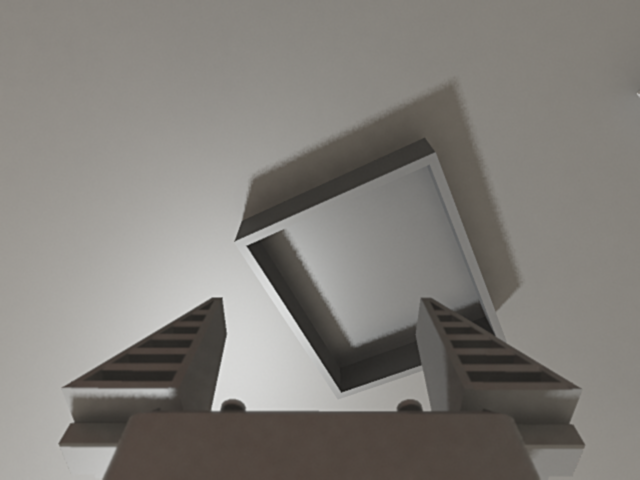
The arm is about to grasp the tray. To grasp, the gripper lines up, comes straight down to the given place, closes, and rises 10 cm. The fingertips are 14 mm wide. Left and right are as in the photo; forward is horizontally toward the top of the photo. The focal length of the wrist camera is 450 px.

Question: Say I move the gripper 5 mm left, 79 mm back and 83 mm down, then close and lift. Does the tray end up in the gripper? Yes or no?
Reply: Yes

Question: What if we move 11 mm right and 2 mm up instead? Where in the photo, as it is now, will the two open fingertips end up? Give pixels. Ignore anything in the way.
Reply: [262, 320] and [457, 321]

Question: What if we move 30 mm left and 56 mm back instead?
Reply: [158, 440] and [319, 440]

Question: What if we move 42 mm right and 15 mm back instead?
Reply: [363, 353] and [547, 353]

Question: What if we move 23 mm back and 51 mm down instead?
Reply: [253, 283] and [389, 283]

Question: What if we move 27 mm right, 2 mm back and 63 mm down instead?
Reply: [316, 227] and [452, 228]

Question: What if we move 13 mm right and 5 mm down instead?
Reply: [270, 305] and [456, 306]

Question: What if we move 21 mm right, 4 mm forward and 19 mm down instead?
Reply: [296, 271] and [471, 271]

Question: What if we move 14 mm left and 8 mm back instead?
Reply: [184, 337] and [371, 337]
